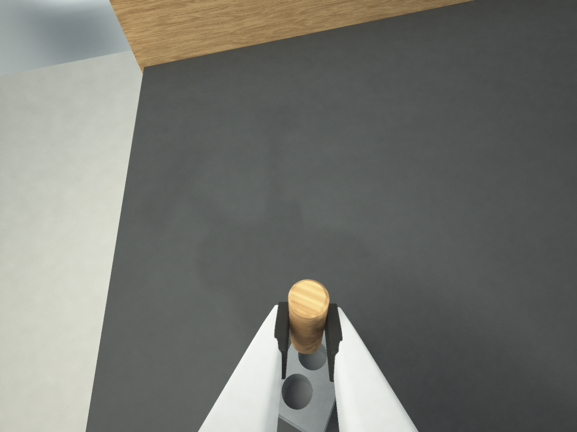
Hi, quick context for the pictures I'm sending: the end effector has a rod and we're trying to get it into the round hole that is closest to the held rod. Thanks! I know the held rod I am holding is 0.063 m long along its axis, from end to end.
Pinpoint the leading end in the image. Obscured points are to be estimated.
[306, 338]
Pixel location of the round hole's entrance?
[312, 354]
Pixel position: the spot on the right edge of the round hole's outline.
[326, 352]
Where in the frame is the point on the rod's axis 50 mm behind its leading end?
[308, 306]
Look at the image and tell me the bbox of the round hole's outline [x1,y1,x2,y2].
[298, 339, 327, 370]
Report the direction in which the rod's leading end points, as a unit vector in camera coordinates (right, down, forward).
[0.03, 0.66, 0.75]
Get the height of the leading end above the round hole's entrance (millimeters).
38 mm
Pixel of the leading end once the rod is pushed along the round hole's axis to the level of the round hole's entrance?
[308, 356]
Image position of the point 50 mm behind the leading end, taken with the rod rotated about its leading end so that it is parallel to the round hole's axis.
[301, 305]
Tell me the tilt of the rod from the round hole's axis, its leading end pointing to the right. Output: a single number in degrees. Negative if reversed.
-4
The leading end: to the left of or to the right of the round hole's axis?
Left
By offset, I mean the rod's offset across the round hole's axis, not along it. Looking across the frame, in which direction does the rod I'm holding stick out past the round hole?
To the left.
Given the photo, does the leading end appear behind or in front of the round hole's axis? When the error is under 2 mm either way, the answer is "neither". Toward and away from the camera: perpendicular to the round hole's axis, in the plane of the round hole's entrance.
neither
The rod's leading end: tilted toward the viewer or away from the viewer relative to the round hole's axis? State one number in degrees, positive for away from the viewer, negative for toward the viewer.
+1
